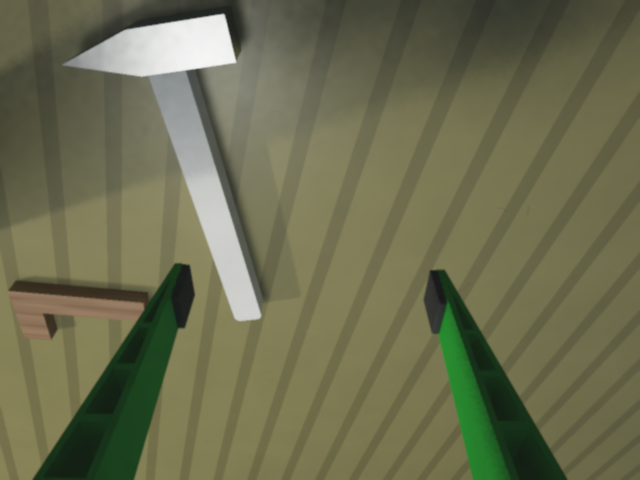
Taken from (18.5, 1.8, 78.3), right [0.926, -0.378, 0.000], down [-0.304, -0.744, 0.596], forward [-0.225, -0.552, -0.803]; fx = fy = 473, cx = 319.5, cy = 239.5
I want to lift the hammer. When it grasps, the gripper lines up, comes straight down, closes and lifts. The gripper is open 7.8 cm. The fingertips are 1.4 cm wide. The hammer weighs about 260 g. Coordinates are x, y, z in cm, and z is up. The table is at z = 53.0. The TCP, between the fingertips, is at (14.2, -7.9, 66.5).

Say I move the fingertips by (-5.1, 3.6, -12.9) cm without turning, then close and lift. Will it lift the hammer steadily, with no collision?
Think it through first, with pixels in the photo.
Open fingertips: (126, 100) and (272, 104)
Their height above the table: 0.6 cm
Way in: clear.
The fingers overlap it by 1.0 cm from their tips.
Width at the pads: 2.2 cm
Once gripped, the pads press on it head-on.
Weight: about 260 g
Center of mass: (174, 68), 1.9 cm horizontally from the middle of where it's gripped
The pads can hold that.
Answer: Yes
